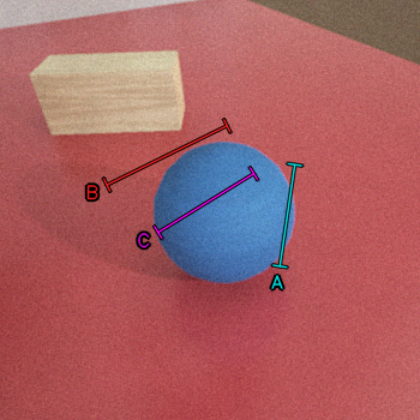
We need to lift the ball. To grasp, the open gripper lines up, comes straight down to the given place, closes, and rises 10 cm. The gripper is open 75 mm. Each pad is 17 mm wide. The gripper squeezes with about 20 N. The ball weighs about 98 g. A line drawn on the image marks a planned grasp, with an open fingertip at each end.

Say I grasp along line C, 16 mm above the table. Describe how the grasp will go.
A finger hits the ball on the way in.
